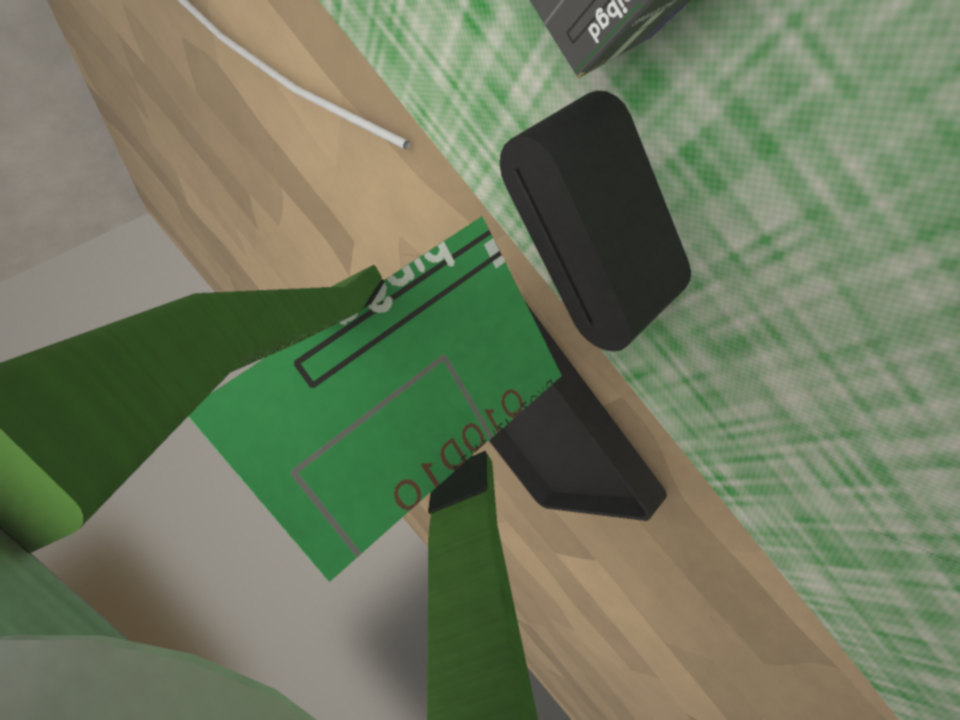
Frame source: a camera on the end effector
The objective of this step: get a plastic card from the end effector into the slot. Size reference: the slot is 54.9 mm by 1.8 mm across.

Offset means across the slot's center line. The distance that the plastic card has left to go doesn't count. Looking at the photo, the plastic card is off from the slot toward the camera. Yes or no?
Yes

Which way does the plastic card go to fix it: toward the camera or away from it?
Away from the camera, 3.2 mm.

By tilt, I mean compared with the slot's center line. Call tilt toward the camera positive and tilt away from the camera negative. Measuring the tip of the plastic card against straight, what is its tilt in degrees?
+3°

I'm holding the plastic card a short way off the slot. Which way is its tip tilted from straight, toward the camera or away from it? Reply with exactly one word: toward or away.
toward

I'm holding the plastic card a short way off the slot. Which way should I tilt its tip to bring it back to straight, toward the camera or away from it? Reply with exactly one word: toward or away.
away

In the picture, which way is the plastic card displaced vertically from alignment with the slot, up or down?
Down

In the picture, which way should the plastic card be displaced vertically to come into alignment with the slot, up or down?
Up

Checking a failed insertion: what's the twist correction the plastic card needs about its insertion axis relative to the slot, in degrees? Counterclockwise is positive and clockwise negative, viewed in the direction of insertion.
3°

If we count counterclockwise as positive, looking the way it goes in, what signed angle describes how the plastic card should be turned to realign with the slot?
3°
